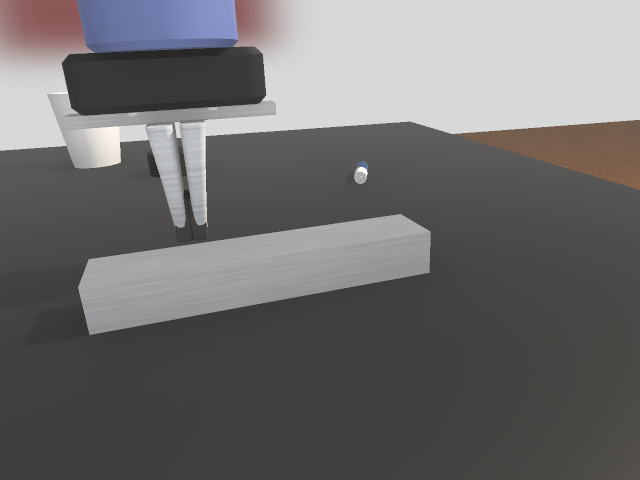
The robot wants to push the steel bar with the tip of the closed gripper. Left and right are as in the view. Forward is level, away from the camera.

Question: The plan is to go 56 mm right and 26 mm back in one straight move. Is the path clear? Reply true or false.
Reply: false
